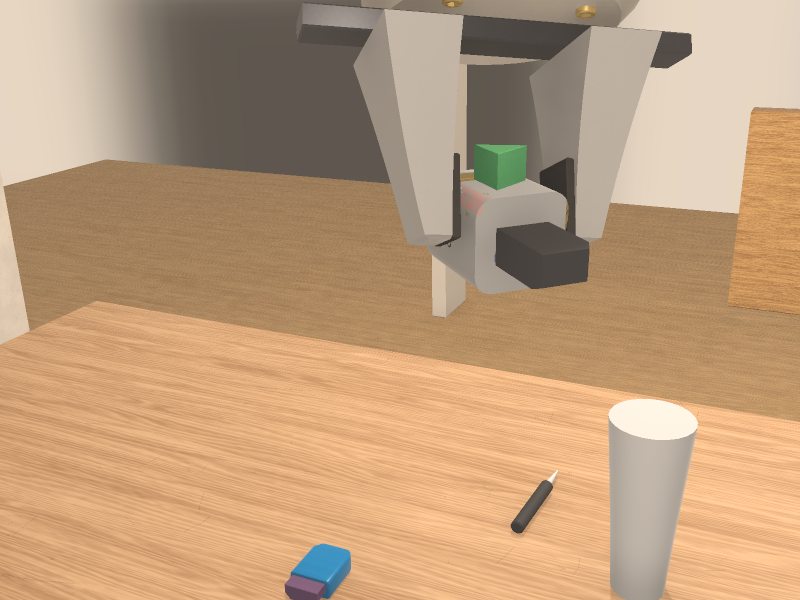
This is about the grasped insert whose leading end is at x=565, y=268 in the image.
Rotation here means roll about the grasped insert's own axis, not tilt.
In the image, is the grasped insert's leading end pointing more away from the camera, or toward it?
Toward
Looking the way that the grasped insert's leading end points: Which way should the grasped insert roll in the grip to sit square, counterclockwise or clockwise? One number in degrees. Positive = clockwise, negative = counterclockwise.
-6
